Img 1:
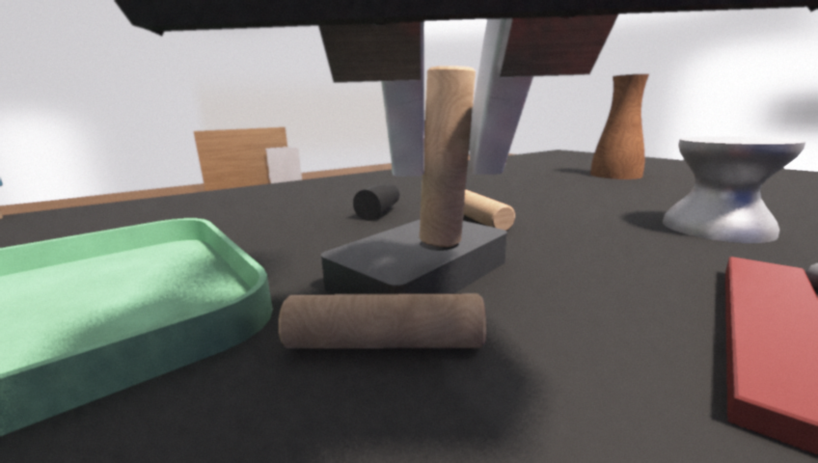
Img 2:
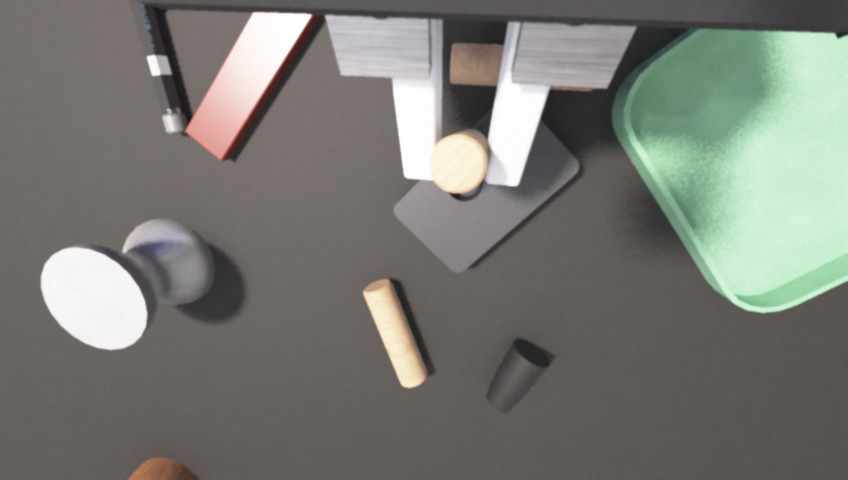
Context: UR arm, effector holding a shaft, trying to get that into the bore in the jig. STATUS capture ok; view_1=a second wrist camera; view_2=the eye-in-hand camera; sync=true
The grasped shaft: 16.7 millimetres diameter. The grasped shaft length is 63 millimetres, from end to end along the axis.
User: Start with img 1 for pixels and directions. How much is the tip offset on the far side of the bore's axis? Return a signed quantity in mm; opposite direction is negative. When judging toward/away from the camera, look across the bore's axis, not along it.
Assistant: -16.6

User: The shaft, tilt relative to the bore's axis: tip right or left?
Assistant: left

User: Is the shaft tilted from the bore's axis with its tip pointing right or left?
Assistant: left

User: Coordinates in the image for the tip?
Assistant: (439, 240)

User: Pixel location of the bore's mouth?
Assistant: (439, 243)

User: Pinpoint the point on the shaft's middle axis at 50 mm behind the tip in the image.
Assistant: (448, 107)

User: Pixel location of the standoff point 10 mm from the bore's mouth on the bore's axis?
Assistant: (439, 222)

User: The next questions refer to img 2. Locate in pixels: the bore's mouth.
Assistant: (464, 183)

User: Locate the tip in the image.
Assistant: (469, 148)

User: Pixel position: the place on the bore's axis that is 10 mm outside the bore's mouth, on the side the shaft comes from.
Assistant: (464, 187)

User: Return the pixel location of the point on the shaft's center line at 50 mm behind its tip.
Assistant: (460, 160)

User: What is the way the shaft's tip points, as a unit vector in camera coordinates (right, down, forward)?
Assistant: [0.17, -0.30, 0.94]

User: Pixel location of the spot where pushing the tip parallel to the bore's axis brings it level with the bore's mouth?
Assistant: (469, 147)

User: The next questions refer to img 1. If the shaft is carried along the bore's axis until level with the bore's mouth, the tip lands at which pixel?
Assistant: (439, 257)
